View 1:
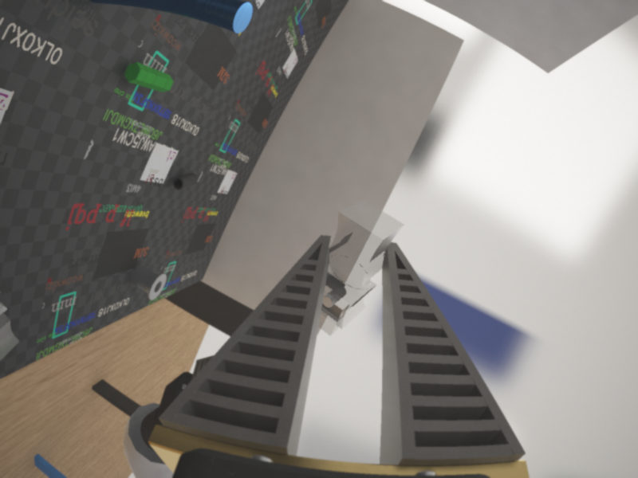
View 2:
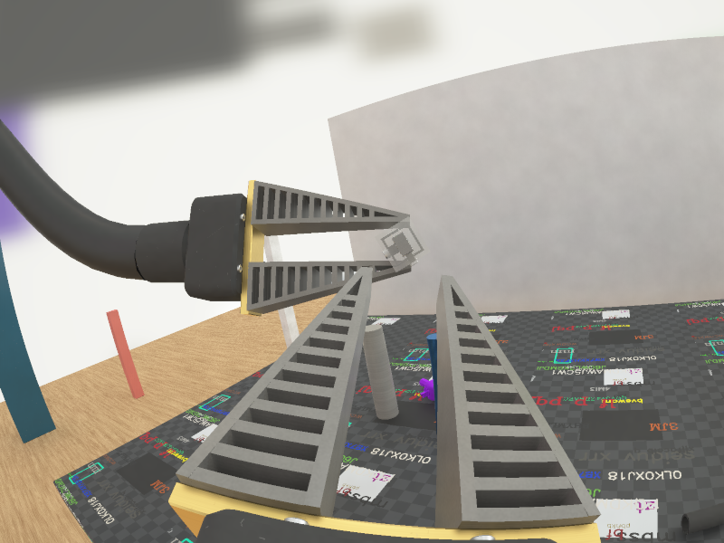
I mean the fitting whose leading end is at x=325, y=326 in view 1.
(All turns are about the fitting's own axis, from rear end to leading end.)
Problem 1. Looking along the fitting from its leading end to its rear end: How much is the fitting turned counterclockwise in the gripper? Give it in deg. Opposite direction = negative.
30

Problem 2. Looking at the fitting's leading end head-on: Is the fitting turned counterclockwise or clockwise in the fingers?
counterclockwise

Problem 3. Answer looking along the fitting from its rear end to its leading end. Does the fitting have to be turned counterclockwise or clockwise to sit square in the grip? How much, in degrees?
counterclockwise, 30°

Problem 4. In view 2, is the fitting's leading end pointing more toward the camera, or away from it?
toward

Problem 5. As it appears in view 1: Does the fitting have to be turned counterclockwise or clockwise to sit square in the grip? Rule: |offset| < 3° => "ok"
counterclockwise
